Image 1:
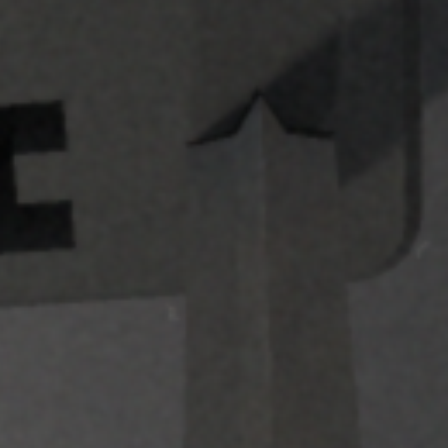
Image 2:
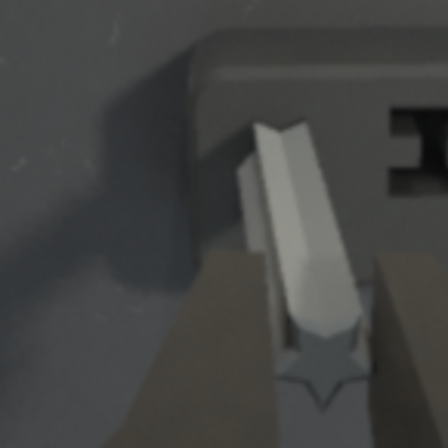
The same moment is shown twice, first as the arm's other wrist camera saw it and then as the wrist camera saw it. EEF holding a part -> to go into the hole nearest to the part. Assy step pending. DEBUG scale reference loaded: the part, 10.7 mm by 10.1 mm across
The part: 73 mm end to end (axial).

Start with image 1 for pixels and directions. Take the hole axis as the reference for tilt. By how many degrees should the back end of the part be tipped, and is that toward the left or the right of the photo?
2°, toward the right.
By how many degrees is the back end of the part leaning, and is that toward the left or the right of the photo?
2°, toward the left.
